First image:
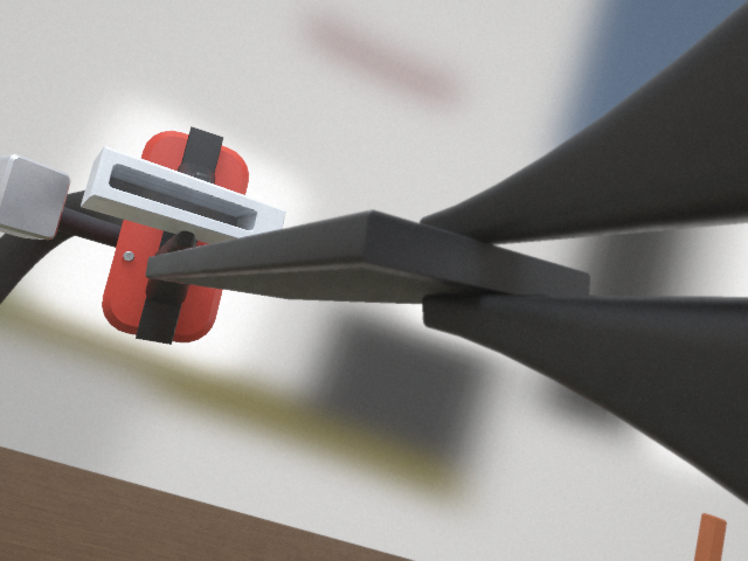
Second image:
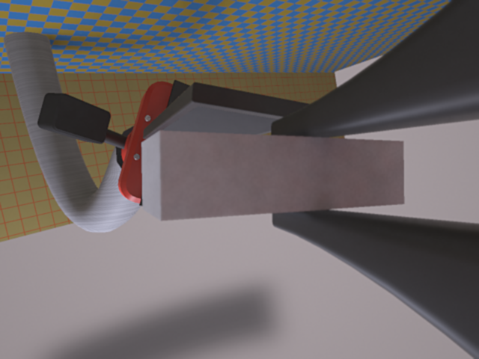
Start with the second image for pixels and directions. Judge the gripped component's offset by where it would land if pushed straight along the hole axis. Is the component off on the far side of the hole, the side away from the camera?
Yes
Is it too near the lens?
No
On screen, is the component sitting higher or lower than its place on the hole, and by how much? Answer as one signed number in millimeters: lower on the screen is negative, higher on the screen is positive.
+22 mm
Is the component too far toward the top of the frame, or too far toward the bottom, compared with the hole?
Too far toward the top
